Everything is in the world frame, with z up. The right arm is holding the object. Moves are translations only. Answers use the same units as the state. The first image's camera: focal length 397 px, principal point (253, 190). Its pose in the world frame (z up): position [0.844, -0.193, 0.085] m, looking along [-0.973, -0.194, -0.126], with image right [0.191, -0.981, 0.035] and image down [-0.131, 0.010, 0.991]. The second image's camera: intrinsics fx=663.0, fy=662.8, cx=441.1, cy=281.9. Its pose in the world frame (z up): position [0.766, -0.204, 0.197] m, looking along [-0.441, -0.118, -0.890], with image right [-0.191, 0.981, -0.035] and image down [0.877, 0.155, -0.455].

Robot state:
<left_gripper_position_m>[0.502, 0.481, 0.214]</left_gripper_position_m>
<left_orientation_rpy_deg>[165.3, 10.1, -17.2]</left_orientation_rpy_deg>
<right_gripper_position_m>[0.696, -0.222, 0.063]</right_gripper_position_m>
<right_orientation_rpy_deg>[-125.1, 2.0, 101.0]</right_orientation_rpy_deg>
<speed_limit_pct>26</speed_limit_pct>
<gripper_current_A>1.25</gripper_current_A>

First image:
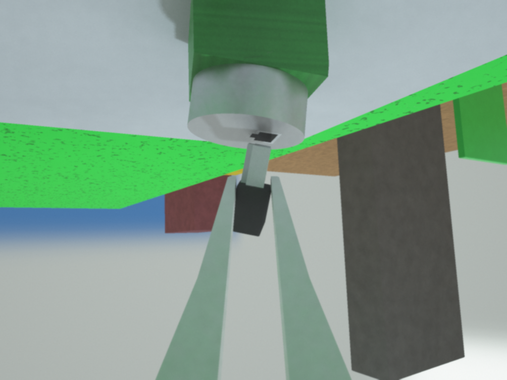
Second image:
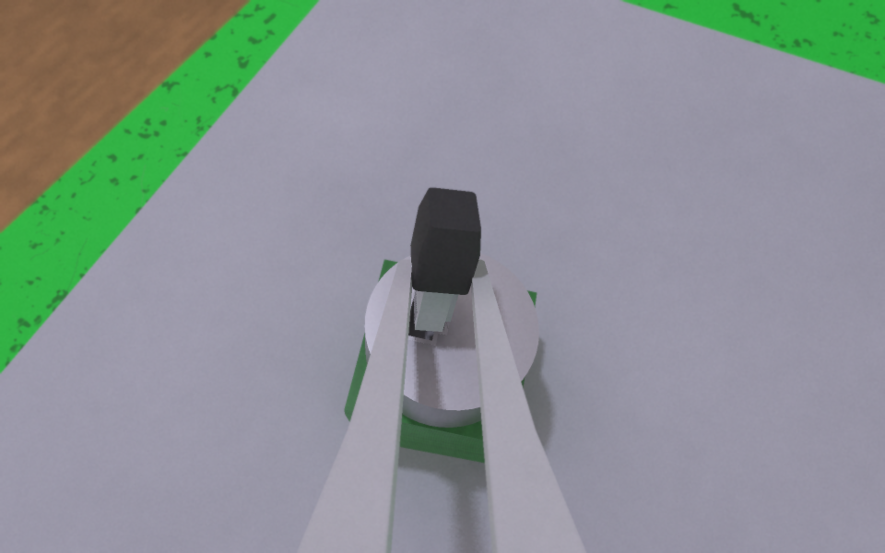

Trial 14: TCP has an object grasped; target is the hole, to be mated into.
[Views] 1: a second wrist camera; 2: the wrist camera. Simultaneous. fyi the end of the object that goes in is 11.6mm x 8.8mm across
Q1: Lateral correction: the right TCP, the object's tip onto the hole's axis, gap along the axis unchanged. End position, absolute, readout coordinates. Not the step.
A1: [0.695, -0.223, 0.063]
